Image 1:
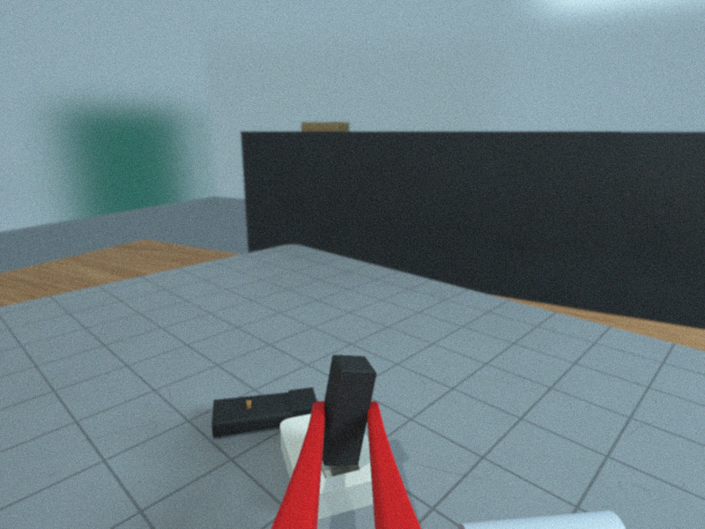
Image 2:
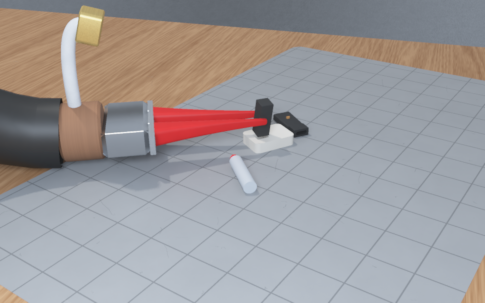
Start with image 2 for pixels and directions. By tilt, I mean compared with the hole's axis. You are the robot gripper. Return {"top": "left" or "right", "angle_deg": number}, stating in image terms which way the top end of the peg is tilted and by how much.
{"top": "right", "angle_deg": 6}
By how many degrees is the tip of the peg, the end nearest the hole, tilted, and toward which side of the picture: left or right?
6° to the left
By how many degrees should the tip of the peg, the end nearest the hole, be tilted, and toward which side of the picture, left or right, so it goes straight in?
6° to the right
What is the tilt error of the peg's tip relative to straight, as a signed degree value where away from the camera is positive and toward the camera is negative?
+9°
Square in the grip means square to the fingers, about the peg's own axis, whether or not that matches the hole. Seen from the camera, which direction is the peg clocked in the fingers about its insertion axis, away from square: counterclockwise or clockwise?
counterclockwise
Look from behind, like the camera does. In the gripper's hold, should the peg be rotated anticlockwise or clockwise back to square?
It should be rotated clockwise by 16 degrees.
